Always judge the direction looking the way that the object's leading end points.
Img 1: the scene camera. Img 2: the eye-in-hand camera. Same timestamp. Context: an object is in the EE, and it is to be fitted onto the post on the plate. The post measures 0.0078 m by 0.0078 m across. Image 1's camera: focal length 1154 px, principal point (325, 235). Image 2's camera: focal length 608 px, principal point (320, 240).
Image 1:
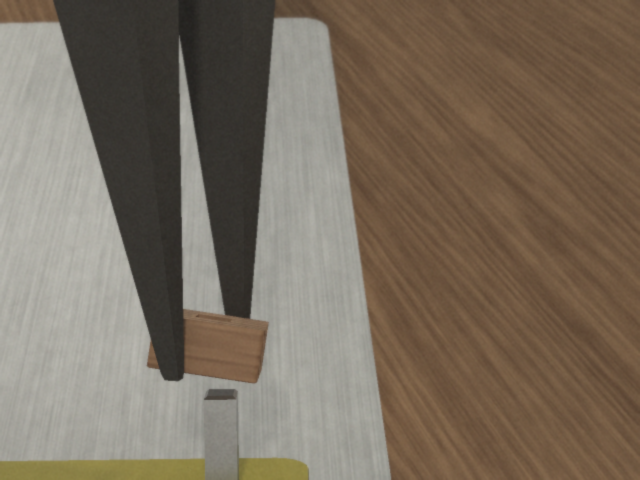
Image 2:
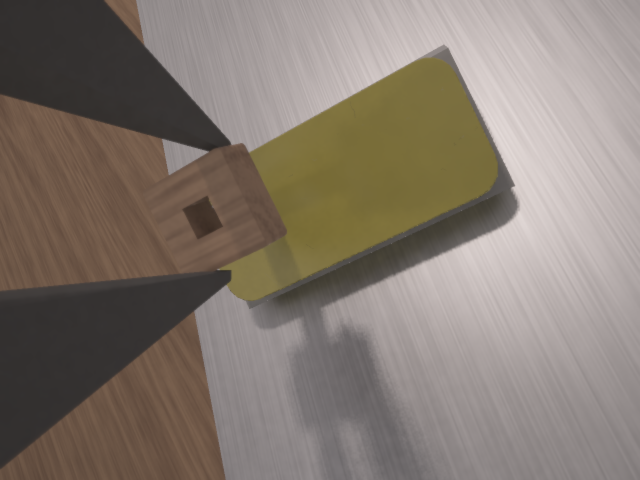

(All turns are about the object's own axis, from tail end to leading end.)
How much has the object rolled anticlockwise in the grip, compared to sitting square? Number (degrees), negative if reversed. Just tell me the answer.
23

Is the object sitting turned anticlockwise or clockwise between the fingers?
Anticlockwise
